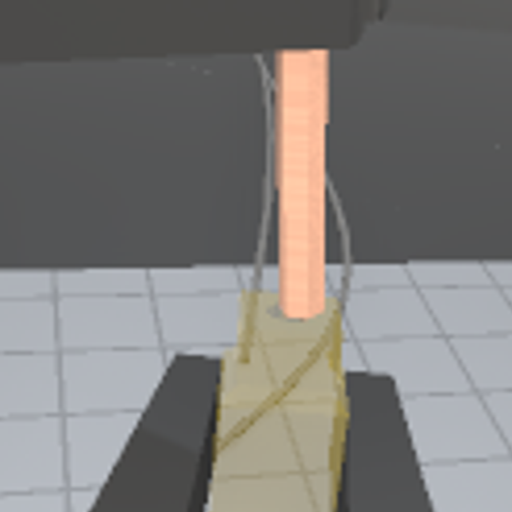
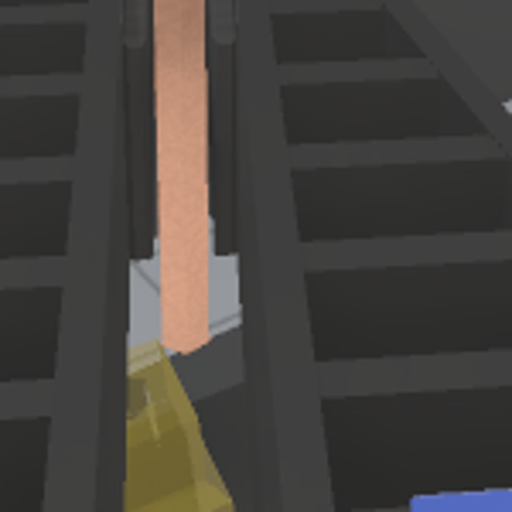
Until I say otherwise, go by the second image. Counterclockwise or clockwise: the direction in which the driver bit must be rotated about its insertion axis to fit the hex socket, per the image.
counterclockwise
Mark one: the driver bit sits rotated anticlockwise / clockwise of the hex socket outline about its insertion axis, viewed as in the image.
clockwise
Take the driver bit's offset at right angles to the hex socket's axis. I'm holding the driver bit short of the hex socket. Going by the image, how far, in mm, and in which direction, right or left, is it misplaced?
6.2 mm, right
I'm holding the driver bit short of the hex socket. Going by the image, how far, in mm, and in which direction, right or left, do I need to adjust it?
6.2 mm, left
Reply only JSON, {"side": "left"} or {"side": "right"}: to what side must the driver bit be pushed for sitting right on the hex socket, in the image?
{"side": "left"}
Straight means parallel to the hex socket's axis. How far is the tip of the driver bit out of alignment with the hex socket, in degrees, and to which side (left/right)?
5.8 degrees, left
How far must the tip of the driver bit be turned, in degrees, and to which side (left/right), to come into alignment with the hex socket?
5.8 degrees, right
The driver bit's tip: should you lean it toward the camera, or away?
toward
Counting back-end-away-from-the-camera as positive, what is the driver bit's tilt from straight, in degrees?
-4.8 degrees
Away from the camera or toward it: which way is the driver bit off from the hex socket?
away
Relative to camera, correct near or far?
Near
